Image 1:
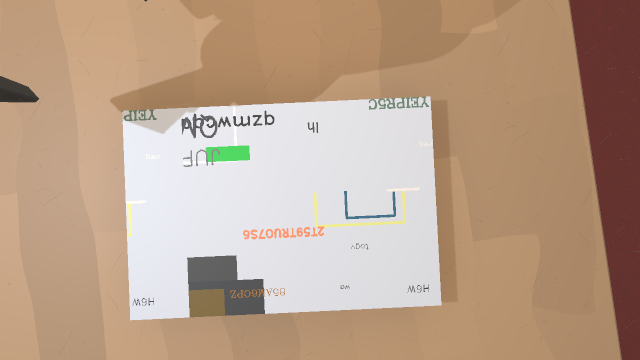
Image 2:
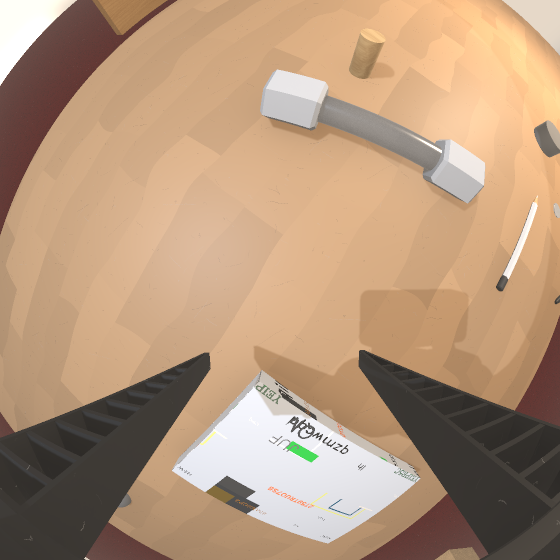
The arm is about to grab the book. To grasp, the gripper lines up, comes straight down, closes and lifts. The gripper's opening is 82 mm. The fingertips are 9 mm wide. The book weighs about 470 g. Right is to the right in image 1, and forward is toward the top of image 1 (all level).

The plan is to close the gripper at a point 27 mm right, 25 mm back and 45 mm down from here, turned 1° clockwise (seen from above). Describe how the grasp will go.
It slips out as the fingers close.
